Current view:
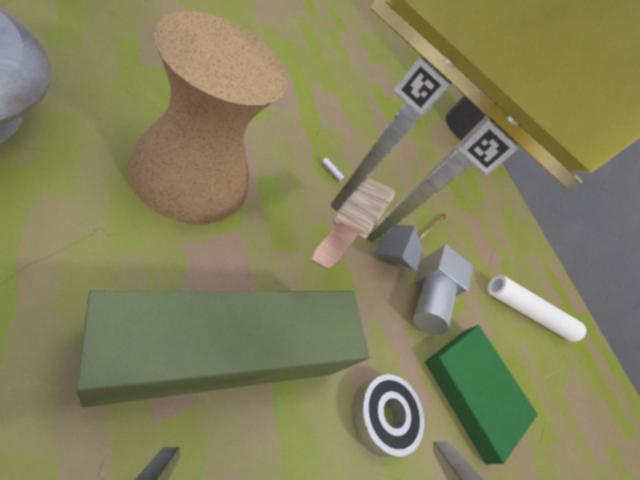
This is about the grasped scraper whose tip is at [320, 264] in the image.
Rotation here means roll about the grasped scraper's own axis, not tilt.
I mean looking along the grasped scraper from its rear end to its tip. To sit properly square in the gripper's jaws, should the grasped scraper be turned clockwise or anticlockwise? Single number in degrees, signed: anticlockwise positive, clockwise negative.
+19

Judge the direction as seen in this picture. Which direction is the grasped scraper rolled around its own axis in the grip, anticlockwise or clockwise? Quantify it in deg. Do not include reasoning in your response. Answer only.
19 degrees anticlockwise
